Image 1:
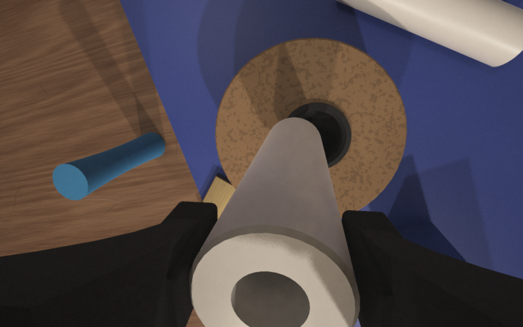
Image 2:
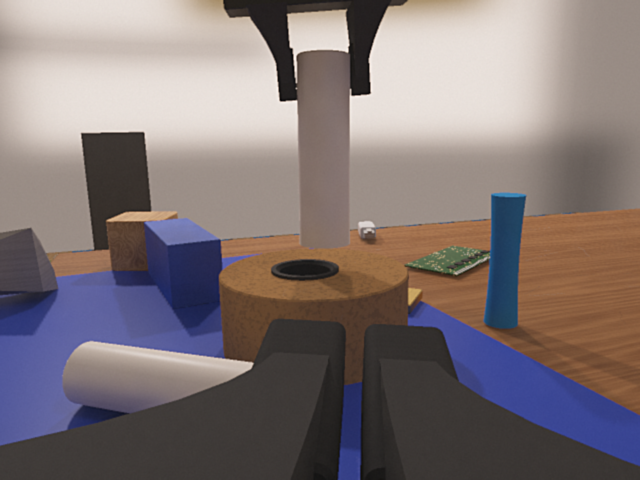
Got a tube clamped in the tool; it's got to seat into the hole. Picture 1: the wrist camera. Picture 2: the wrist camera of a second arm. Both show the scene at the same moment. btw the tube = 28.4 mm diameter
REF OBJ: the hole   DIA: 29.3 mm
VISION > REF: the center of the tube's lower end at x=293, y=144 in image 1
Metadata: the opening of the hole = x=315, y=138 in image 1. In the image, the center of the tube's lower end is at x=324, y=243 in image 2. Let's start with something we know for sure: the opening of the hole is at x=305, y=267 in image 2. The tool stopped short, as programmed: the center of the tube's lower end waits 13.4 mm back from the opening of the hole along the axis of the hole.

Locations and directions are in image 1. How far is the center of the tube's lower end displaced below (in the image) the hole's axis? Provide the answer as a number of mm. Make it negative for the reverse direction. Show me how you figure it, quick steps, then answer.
Tip at x=293, y=144, hole at x=315, y=138
Gap along the axis ≈ 13.4 mm
Pushed straight in, it lands at x=294, y=139
Its miss has a component of 1.9 px toward the bottom of the picture
Scale that way ≈ 1.75 px/mm
Offset = 1.9 / 1.75 = 1.1 mm
Final answer: 1.1

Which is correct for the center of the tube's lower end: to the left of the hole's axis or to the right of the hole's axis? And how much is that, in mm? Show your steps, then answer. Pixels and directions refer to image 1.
Tip at x=293, y=144, hole at x=315, y=138
Gap along the axis ≈ 13.4 mm
Pushed straight in, it lands at x=294, y=139
Its miss has a component of 20.9 px to the left
Scale that way ≈ 1.81 px/mm
Offset = 20.9 / 1.81 = 11.5 mm
Final answer: left, 11.5 mm

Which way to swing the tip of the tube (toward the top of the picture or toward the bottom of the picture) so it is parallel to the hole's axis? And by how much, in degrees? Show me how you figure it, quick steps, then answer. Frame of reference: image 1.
Tip at x=293, y=144
50 mm back along its center line: x=288, y=181
If it were straight, that would be at x=289, y=179
The difference has a component of 2.6 px toward the bottom of the picture
At about 2.73 px/mm, that's 2.6 / 2.73 = 1.0 mm
Its tail end leans asin(1.0 / 50) = 1° that way, so its tip points toward the top of the picture
Final answer: down, 1°

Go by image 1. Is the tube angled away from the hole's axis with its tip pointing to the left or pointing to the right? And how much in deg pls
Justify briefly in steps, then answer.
Tip at x=293, y=144
50 mm back along its center line: x=288, y=181
If it were straight, that would be at x=289, y=179
The difference has a component of 1.2 px to the left
At about 2.94 px/mm, that's 1.2 / 2.94 = 0.4 mm
Its tail end leans asin(0.4 / 50) = 0° that way
Final answer: 0°
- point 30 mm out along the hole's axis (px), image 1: x=318, y=152
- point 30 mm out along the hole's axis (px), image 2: x=303, y=215
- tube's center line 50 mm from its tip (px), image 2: x=323, y=153
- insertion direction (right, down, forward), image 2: [0.02, 0.98, 0.21]
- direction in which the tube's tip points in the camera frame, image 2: [0.01, 0.98, 0.20]
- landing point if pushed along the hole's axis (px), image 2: x=325, y=266
